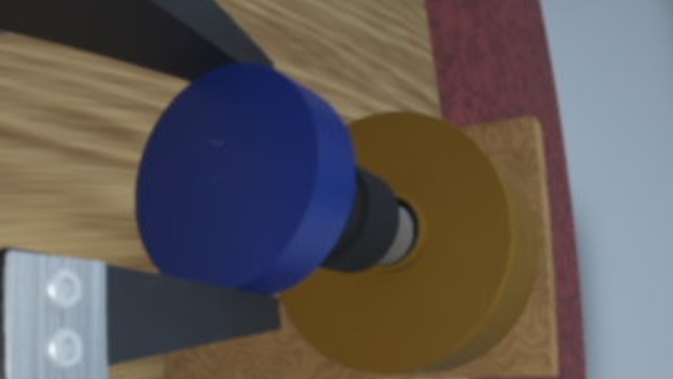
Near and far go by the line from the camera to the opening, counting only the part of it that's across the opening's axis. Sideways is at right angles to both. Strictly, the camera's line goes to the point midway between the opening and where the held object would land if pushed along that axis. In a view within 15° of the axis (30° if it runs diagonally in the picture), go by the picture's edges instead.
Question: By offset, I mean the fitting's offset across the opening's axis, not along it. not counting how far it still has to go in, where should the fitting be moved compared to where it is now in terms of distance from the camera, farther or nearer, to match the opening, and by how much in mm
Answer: farther, 1.5 mm
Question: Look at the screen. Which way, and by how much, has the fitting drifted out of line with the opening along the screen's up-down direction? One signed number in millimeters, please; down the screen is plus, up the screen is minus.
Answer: +1.1 mm
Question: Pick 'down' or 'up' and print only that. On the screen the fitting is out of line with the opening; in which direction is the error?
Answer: down
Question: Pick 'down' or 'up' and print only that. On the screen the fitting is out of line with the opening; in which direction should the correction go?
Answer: up
